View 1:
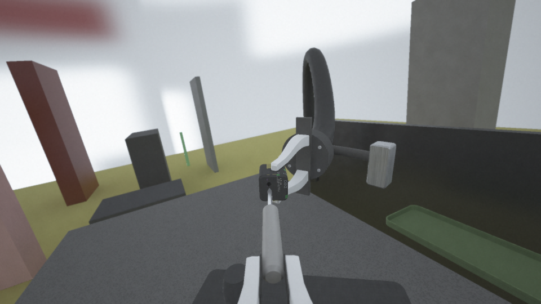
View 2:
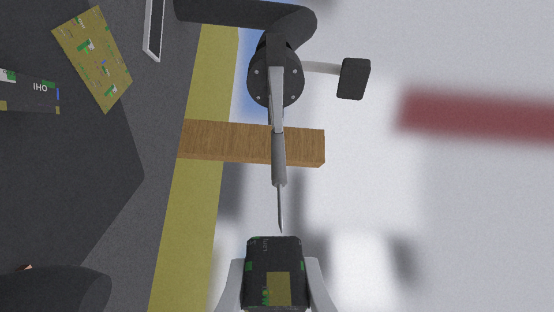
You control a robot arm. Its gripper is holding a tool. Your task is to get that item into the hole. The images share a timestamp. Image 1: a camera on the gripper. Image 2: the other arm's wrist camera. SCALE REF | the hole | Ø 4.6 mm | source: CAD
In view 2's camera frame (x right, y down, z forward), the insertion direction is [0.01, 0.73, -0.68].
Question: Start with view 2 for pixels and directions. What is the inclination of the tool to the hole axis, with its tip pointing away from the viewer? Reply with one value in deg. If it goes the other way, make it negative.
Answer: 0

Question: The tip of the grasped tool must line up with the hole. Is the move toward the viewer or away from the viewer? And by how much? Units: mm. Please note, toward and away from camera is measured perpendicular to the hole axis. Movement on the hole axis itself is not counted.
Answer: 0.3 mm away
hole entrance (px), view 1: [268, 184]
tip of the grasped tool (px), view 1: [269, 188]
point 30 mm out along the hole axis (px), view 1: [269, 199]
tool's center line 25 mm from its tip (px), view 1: [270, 201]
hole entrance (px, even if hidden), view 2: [282, 247]
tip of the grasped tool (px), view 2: [281, 233]
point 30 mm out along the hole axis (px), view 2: [280, 203]
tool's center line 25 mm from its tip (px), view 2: [280, 199]
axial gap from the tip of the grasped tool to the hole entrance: 8.5 mm
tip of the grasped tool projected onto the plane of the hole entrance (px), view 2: [282, 247]
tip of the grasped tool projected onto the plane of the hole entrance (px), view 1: [269, 184]
